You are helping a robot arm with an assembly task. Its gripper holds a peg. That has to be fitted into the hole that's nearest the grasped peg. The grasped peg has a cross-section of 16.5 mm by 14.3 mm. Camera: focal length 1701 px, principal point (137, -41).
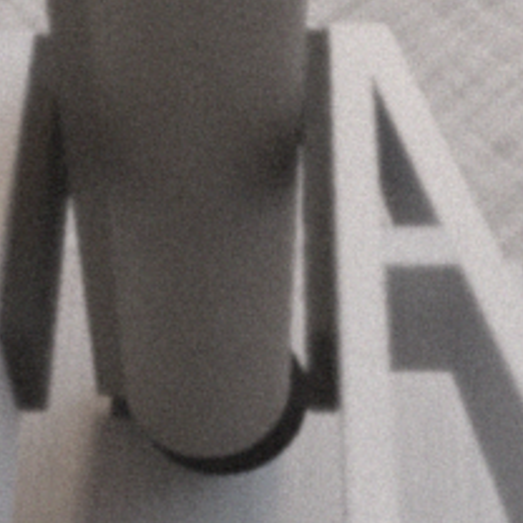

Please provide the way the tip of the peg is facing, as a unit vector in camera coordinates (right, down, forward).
[0.04, 0.66, 0.75]

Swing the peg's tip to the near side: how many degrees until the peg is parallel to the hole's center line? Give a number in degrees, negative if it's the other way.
0

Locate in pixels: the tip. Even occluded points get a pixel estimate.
(206, 379)

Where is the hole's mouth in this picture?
(222, 394)

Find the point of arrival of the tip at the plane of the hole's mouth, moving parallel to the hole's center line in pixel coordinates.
(208, 392)

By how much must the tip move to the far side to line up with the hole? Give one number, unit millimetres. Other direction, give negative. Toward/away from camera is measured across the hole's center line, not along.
-0.4

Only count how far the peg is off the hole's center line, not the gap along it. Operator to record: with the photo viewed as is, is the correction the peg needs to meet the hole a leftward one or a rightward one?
Rightward

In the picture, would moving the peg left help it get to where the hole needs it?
No

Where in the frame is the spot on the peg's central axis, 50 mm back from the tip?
(196, 9)
